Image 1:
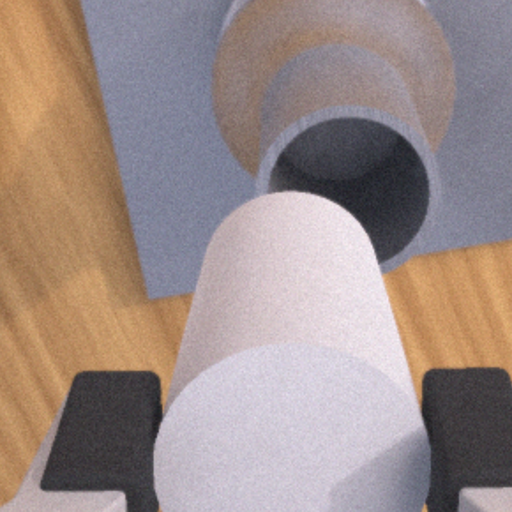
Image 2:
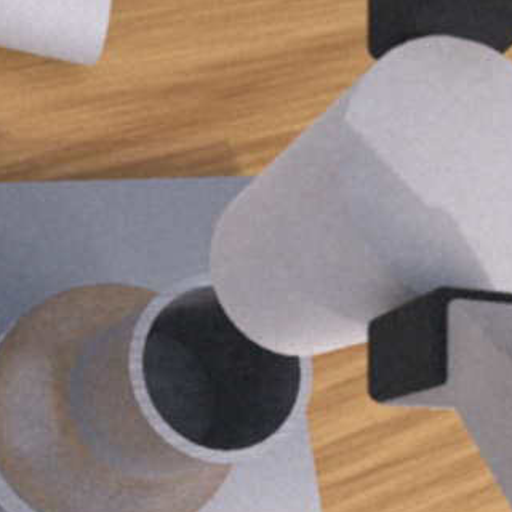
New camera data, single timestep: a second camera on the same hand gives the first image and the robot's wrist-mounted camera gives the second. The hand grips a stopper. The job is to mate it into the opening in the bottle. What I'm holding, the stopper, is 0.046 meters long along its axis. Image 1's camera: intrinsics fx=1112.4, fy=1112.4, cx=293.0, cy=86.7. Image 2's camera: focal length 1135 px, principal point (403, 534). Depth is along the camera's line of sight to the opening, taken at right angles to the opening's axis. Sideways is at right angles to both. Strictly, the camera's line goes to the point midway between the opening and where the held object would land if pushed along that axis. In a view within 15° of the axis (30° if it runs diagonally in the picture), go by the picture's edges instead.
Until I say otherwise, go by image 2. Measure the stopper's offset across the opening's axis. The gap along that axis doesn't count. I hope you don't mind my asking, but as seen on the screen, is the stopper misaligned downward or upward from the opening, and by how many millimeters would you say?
Upward, 8.5 mm
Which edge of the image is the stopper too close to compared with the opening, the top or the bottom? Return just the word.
top
